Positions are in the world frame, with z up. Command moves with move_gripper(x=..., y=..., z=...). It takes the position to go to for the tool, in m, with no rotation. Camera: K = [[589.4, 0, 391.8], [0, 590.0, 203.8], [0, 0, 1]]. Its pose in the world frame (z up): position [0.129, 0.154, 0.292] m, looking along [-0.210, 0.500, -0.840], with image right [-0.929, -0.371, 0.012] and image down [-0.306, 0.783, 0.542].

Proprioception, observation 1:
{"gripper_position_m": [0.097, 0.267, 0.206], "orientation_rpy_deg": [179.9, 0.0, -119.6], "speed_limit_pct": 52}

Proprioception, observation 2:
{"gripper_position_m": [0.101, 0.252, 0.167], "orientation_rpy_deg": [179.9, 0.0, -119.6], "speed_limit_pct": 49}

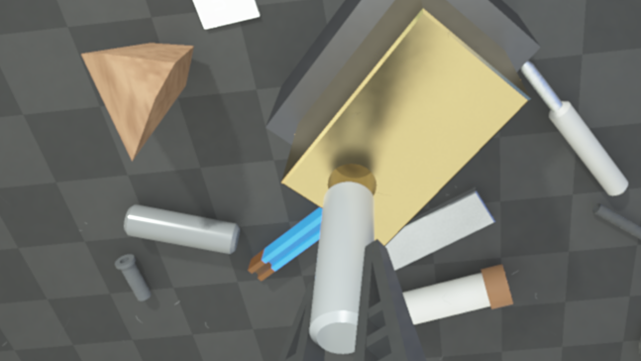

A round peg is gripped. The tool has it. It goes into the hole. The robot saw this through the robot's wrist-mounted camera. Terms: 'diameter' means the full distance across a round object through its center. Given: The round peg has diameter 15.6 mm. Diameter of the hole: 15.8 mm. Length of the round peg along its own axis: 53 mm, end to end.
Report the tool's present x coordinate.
0.101 m
